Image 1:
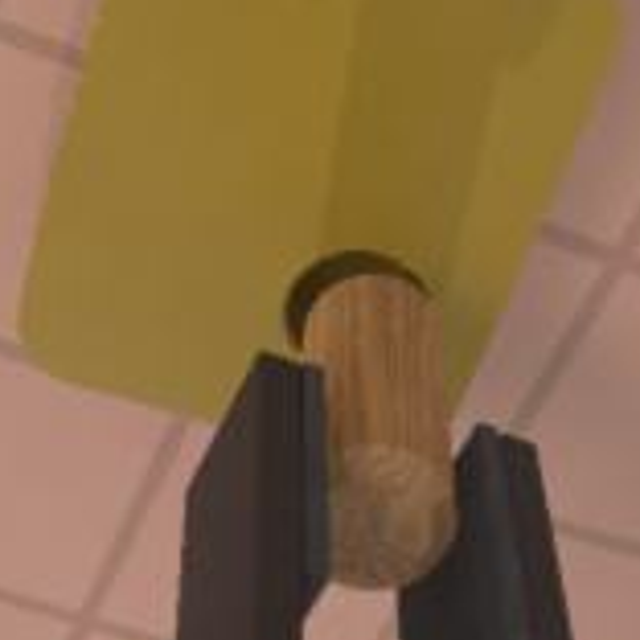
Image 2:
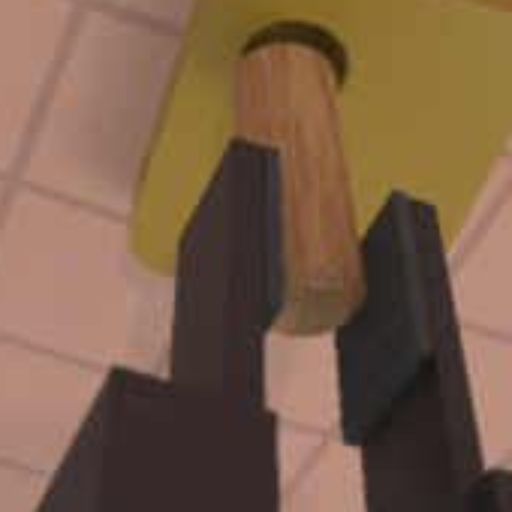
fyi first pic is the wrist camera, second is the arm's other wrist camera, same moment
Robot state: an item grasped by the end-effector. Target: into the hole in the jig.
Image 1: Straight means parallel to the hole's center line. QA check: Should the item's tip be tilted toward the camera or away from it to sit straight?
The tip should be tilted 10° toward the camera.
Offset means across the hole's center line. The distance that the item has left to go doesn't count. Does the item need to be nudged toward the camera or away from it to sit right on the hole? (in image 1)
Toward it
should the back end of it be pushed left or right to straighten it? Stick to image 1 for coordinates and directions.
right
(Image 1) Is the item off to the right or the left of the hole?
It's off to the right.
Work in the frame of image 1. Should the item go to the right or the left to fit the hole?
It should go to the left.
